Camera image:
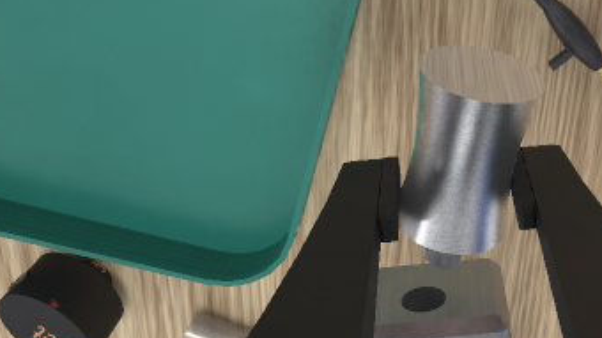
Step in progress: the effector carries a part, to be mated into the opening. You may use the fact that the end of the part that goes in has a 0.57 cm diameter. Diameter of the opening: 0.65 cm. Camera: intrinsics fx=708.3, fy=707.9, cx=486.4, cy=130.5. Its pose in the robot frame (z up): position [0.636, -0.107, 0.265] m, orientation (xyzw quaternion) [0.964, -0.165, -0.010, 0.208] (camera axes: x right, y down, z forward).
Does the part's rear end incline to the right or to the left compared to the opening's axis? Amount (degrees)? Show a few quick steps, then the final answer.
Leading end at (442, 255)
20 mm back along its center line: (468, 136)
If it were straight, that would be at (430, 124)
The difference has a component of 35.6 px to the right
At about 7.64 px/mm, that's 35.6 / 7.64 = 4.7 mm
Its rear end leans asin(4.7 / 20) = 14° that way, so its leading end points to the left
So: 14° right

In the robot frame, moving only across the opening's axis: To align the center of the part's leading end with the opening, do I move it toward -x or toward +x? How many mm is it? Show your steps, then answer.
Move to the right ≈ -3.3 mm, along [0.96, -0.27, -0.08]
Move further from the camera ≈ -1.8 mm, along [-0.09, -0.04, -0.99]
x: -3.3 × 0.96 + -1.8 × -0.09 = -3.0 mm
So: 3.0 mm -x

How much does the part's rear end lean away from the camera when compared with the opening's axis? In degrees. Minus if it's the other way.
-11

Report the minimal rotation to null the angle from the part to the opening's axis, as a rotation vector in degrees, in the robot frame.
[-9, 3, 14]

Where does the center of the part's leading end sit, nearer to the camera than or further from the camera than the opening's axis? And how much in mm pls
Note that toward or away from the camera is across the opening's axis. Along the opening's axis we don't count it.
1.8 mm further

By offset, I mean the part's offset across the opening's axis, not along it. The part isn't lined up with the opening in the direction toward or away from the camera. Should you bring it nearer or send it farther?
Nearer

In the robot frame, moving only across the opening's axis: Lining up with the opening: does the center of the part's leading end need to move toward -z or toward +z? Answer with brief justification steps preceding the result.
Move to the right ≈ -3.3 mm, along [0.96, -0.27, -0.08]
Move further from the camera ≈ -1.8 mm, along [-0.09, -0.04, -0.99]
z: -3.3 × -0.08 + -1.8 × -0.99 = 2.0 mm
So: +z

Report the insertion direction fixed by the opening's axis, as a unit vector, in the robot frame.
[-0.27, -0.96, 0.07]

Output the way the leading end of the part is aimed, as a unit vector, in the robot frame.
[-0.50, -0.86, -0.10]
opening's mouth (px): (423, 299)
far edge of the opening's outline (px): (422, 286)
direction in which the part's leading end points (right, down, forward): [-0.20, 0.85, 0.48]
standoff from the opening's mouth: 5.6 mm
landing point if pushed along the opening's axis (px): (445, 289)
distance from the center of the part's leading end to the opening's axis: 3.7 mm
